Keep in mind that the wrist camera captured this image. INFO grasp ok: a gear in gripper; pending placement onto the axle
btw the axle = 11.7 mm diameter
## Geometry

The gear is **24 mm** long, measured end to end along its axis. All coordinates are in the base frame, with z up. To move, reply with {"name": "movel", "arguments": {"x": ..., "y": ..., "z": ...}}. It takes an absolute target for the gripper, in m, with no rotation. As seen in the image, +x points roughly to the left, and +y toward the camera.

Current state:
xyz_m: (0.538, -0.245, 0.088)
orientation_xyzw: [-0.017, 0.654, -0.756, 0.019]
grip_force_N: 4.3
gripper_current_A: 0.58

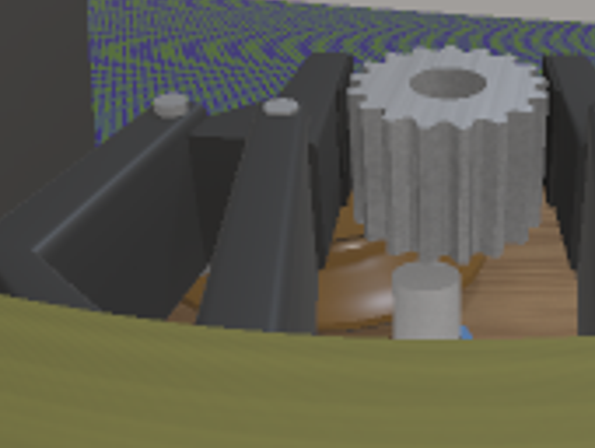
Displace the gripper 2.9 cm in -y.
{"name": "movel", "arguments": {"x": 0.538, "y": -0.274, "z": 0.088}}
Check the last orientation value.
[-0.017, 0.654, -0.756, 0.019]
